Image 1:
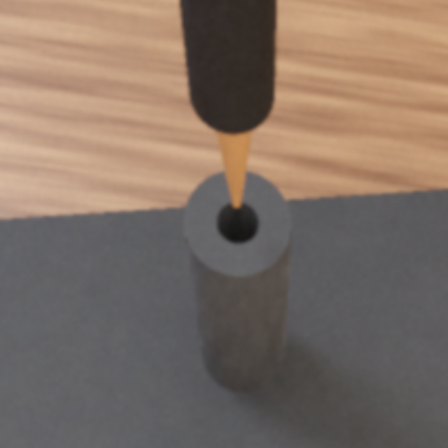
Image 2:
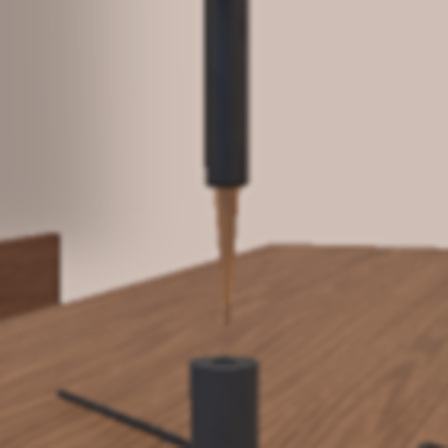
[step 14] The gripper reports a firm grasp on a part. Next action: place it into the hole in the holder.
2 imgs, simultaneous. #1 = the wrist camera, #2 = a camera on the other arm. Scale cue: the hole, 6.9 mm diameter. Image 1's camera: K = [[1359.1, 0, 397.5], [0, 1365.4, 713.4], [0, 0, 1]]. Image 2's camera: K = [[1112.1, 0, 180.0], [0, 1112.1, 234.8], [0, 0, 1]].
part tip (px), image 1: (236, 203)
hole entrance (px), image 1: (237, 222)
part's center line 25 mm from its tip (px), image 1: (233, 128)
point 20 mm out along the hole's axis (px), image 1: (235, 168)
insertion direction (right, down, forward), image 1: [-0.10, 0.04, 0.99]
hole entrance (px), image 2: (224, 361)
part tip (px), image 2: (227, 325)
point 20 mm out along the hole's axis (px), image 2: (224, 281)
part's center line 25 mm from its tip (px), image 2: (226, 224)
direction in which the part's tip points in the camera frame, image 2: [0.01, 1.00, 0.08]
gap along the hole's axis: 9.3 mm
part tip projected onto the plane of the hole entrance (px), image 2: (227, 361)
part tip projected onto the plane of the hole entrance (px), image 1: (237, 227)
